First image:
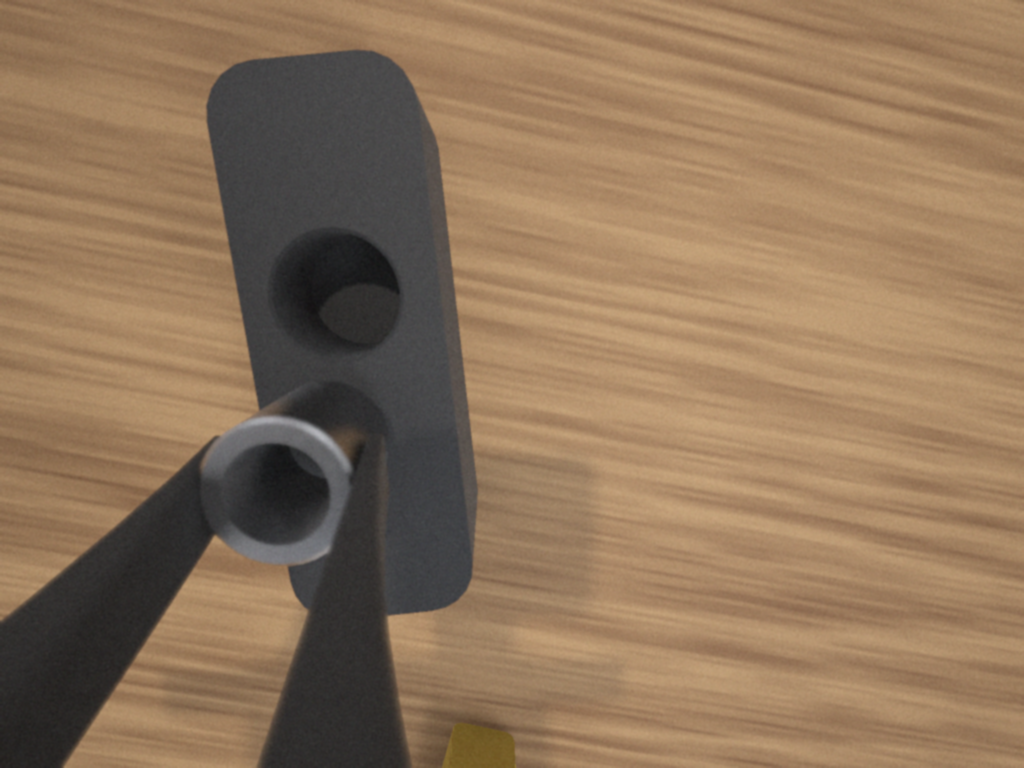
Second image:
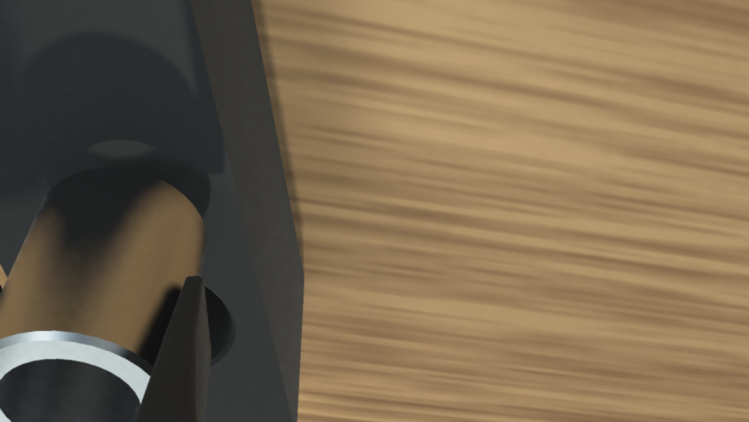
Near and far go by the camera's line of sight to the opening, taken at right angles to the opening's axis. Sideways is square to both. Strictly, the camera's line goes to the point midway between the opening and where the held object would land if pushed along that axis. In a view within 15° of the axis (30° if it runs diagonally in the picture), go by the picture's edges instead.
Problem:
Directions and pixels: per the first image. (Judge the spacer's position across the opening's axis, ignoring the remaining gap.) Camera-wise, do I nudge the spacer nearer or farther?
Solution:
nearer
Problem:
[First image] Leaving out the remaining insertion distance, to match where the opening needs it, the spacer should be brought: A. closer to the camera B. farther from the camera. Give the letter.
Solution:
A
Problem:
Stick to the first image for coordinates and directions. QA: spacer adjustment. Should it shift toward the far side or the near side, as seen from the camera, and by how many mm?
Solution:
Near side, 14.3 mm
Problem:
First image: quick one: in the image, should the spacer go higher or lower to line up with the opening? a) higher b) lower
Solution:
a
